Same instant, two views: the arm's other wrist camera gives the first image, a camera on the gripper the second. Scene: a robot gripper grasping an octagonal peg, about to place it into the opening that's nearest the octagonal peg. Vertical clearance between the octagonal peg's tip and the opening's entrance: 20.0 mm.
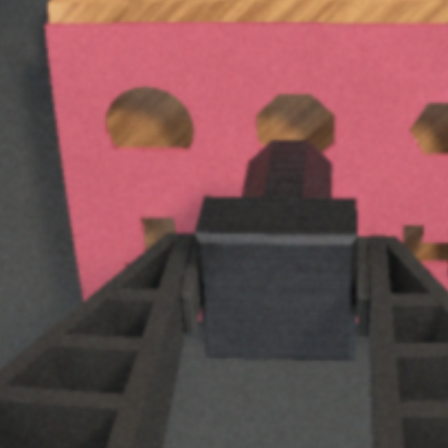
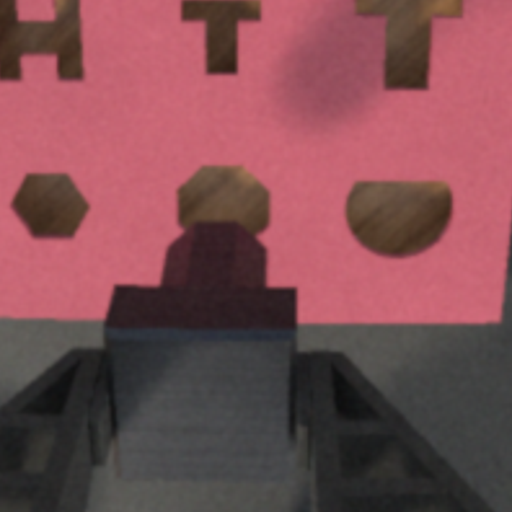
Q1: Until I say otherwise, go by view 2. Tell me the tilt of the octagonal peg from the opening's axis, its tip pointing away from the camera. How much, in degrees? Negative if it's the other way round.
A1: 0
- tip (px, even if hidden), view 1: (290, 175)
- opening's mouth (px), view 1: (295, 129)
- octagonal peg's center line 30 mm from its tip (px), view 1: (281, 266)
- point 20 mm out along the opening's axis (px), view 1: (291, 177)
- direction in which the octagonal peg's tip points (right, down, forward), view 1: [0.01, -0.39, 0.92]
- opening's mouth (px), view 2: (223, 208)
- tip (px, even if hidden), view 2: (217, 263)
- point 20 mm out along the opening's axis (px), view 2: (217, 262)
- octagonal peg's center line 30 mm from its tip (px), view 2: (206, 369)
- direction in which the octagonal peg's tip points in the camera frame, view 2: [0.01, -0.39, 0.92]
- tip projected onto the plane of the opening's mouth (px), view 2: (223, 210)
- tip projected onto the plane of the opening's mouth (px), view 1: (295, 128)
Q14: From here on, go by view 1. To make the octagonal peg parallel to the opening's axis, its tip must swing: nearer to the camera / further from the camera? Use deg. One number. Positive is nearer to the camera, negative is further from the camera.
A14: 0
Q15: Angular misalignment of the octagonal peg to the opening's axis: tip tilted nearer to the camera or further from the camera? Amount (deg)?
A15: 0°
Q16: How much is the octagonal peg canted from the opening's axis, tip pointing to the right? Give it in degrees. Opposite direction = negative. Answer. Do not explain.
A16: 0
